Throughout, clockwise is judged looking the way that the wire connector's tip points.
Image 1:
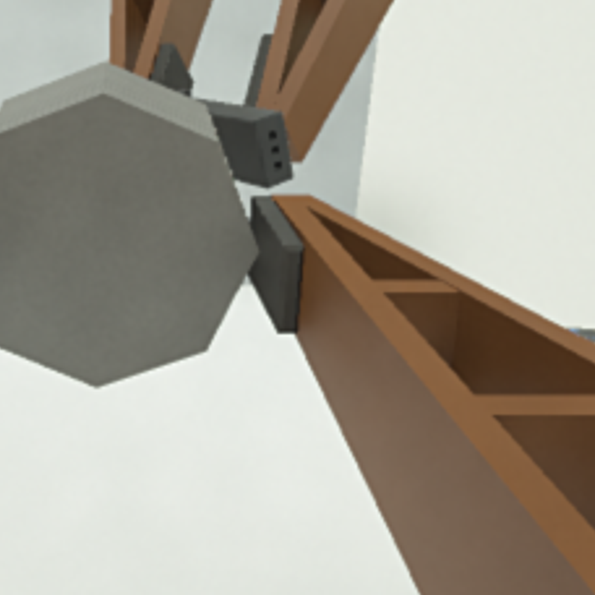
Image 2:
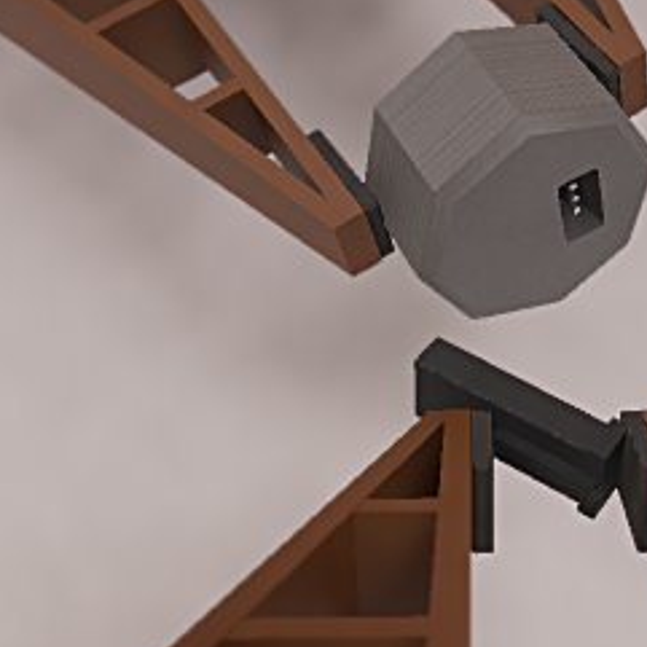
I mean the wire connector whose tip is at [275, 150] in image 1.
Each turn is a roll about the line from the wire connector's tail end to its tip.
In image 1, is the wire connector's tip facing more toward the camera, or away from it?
Toward
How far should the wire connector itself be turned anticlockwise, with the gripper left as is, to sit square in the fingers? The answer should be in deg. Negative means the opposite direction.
3
